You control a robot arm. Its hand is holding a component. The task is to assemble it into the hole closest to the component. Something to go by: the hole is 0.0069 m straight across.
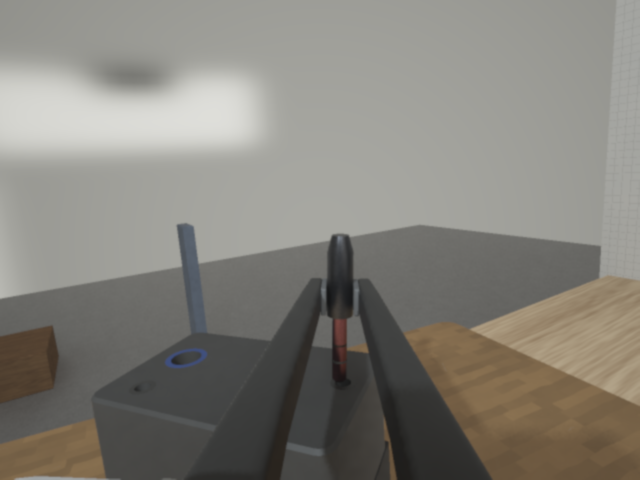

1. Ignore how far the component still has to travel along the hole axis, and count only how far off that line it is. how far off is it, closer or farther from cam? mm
farther, 2 mm

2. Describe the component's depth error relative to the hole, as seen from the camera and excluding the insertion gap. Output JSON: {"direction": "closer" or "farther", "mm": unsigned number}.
{"direction": "farther", "mm": 2}

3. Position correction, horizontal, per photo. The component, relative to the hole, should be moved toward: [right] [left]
Right

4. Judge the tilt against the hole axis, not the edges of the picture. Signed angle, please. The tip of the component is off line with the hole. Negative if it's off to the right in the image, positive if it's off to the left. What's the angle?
4°

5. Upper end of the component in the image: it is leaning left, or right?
right
